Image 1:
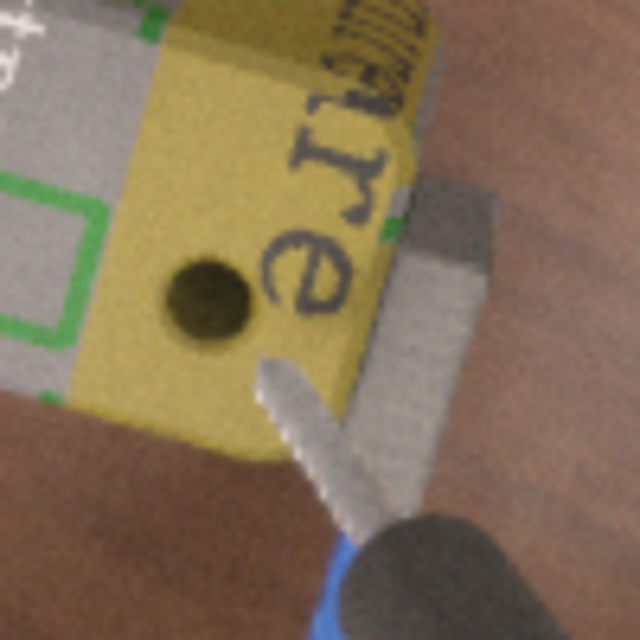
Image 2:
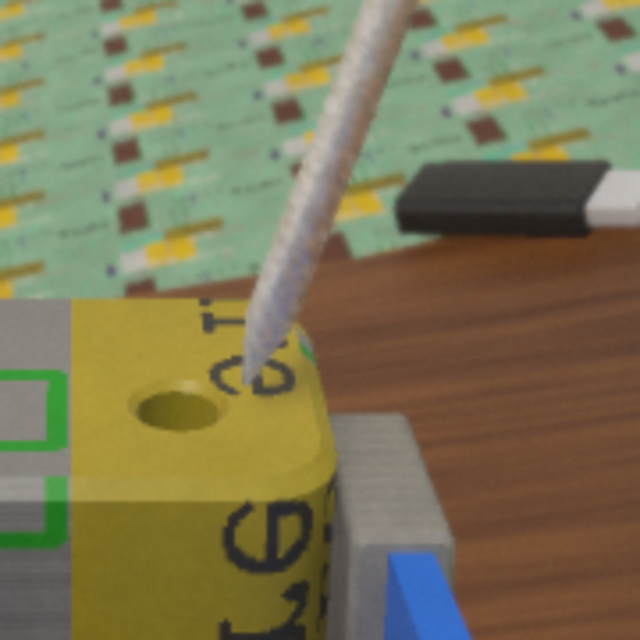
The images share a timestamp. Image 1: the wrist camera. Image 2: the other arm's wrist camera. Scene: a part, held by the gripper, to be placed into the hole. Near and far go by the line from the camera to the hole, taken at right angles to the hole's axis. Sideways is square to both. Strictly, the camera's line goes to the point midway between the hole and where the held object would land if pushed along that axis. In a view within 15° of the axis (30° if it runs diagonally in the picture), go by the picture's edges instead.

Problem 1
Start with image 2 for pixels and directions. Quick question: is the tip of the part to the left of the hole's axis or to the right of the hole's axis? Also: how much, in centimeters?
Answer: Right, 0.45 cm
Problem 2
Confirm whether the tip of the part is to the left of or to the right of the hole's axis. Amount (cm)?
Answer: Right, 0.45 cm
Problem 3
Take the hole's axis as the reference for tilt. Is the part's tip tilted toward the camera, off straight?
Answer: Yes.
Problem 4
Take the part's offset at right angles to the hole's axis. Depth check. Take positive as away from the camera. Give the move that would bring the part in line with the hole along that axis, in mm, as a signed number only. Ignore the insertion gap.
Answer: +1.3
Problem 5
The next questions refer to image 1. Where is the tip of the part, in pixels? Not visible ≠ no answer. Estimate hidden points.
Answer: (262, 359)
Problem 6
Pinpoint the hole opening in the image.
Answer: (209, 304)
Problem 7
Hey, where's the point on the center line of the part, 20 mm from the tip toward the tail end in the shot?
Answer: (333, 464)
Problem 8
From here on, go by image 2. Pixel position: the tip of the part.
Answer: (244, 384)
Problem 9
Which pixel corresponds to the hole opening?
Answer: (178, 404)
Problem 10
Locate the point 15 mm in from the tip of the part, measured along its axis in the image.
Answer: (321, 183)
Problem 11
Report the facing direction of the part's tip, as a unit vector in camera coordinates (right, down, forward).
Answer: [-0.31, 0.91, 0.28]
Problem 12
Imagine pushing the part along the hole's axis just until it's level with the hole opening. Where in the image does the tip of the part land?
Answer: (243, 417)
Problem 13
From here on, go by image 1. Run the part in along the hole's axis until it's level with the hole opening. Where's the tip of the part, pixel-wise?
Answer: (267, 346)
